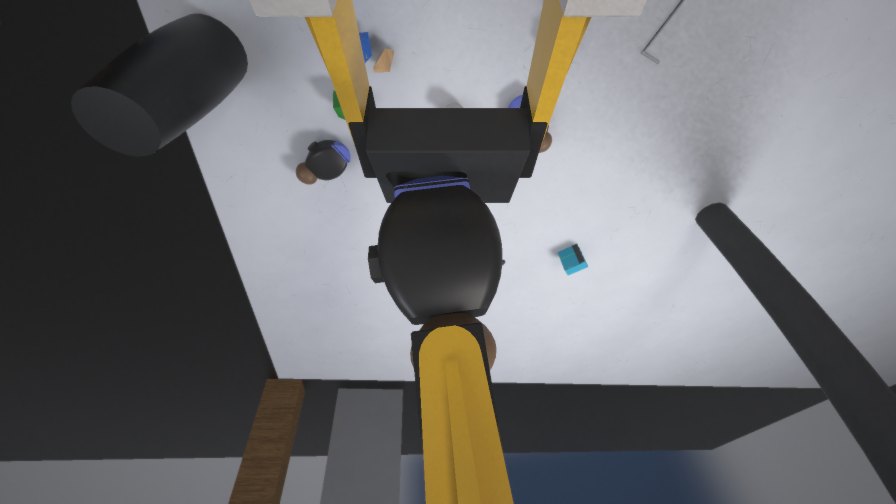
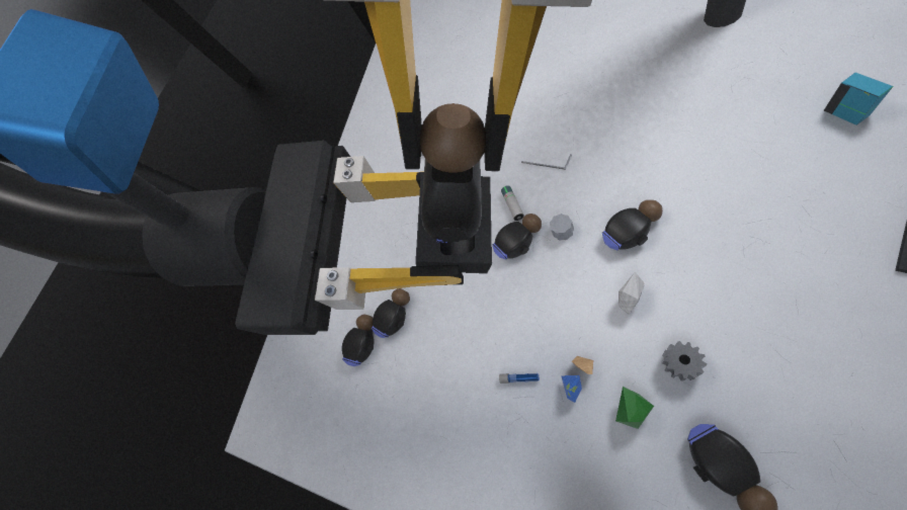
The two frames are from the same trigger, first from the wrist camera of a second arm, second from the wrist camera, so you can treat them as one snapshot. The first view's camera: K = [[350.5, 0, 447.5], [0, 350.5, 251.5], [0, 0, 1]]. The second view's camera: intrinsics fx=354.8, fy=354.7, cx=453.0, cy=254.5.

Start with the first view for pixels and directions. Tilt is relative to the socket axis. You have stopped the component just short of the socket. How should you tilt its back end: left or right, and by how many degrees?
Left, 7°

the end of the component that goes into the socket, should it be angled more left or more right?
right

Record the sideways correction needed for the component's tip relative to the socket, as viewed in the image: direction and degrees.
Right, 7°

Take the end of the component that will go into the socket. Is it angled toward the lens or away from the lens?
Away from the lens

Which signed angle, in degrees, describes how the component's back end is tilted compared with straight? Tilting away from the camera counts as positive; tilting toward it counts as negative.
-4°

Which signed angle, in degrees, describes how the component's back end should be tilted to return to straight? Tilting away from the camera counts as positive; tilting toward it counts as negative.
+4°

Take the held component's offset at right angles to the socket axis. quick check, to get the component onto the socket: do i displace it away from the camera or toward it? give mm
away from the camera, 3 mm

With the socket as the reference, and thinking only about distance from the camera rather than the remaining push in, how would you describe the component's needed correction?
Further from the camera

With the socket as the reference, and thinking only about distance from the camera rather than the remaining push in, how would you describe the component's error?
Closer to the camera than the target

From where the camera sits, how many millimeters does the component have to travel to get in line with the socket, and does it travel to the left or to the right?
1 mm, to the left

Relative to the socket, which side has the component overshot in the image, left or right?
Right
